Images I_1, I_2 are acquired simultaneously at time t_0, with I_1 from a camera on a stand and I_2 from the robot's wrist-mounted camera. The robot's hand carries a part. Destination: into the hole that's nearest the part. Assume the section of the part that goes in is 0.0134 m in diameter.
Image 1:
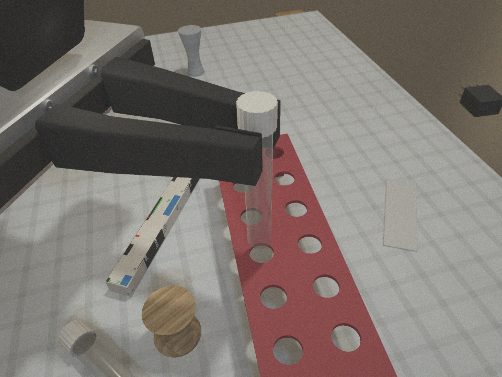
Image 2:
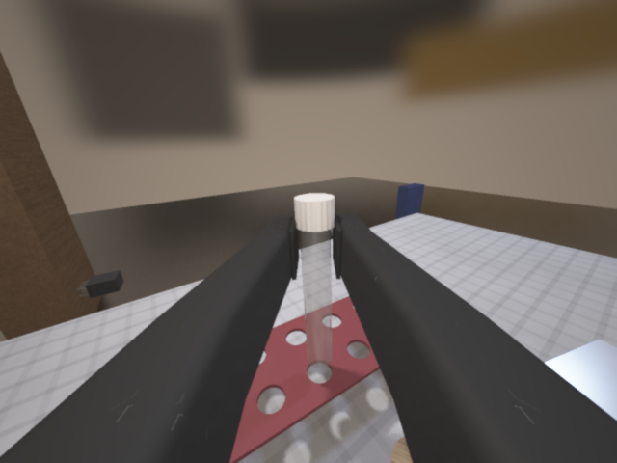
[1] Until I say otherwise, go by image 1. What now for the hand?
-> Move the part 1 mm right. Then push it straight in.
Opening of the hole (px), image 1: [261, 252]
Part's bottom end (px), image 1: [259, 240]
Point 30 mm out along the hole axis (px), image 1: [260, 218]
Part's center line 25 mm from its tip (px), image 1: [258, 210]
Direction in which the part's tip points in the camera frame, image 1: [0.02, 0.72, 0.69]
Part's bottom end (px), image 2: [319, 358]
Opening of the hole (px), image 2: [319, 370]
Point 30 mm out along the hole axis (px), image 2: [318, 329]
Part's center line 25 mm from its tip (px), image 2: [318, 321]
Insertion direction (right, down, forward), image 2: [0.03, 0.93, 0.35]
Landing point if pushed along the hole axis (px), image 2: [319, 372]
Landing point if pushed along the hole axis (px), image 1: [259, 252]
